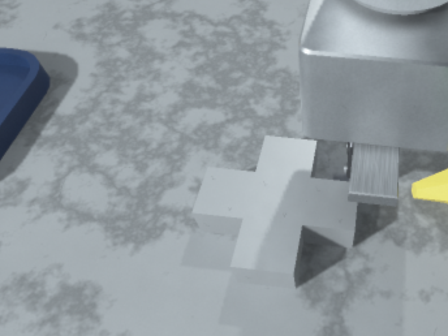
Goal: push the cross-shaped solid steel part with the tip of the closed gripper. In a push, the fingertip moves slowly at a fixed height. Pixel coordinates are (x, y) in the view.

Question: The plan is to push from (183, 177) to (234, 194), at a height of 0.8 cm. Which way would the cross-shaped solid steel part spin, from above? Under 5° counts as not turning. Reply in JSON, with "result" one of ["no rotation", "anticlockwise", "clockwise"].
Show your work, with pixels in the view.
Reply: In the view, it goes mostly right.
The center of mass is at (279, 207).
The push's line passes through the center of mass.
Pushing right, through the center of mass, slides it with almost no turn.
Answer: {"result": "no rotation"}
